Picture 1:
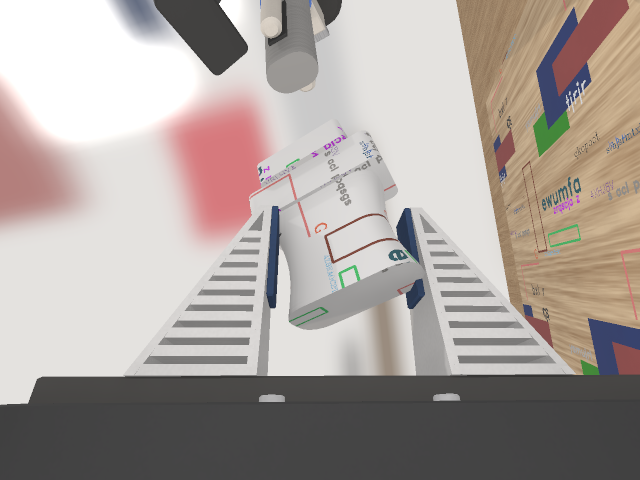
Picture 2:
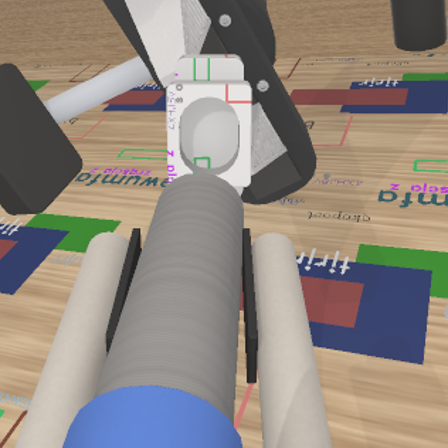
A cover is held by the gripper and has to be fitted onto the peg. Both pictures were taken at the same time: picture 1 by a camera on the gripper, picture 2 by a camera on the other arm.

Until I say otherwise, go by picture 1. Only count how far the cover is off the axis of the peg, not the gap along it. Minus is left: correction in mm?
-4.1 mm
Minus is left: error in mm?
4.1 mm
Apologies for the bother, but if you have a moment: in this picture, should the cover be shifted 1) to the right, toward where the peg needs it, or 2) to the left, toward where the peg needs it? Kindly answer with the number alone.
2
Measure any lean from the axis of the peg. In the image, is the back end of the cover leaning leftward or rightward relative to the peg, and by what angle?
Rightward, 8°
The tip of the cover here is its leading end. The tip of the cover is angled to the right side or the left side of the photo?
It is angled to the left side.
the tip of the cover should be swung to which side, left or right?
right
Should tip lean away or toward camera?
toward
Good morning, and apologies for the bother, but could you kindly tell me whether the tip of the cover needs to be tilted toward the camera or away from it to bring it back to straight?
Toward
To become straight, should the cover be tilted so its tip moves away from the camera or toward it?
It should be tilted so its tip moves toward the camera.
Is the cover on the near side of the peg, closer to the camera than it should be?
Yes
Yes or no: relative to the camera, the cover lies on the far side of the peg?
No
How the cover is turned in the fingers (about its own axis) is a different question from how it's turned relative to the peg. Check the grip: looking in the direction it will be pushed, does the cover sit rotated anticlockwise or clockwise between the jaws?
It sits rotated anticlockwise between the jaws.
